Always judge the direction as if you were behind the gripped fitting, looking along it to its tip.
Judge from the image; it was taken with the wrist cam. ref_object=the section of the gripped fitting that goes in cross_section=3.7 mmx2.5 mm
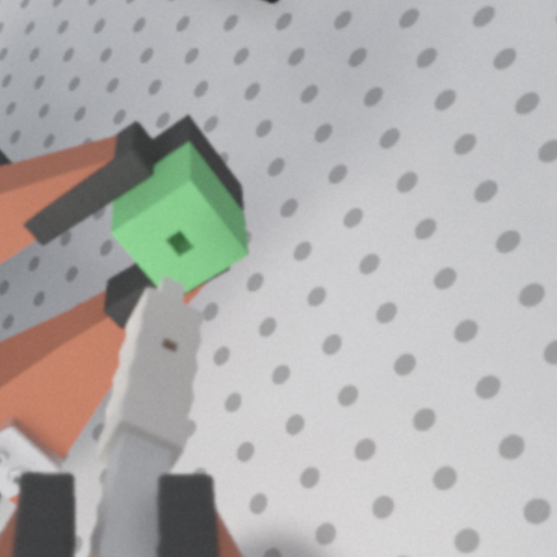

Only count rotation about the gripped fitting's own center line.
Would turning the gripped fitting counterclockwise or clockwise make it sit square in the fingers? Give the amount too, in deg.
Counterclockwise, 25°
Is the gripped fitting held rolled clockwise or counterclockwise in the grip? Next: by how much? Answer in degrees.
Clockwise, 25°
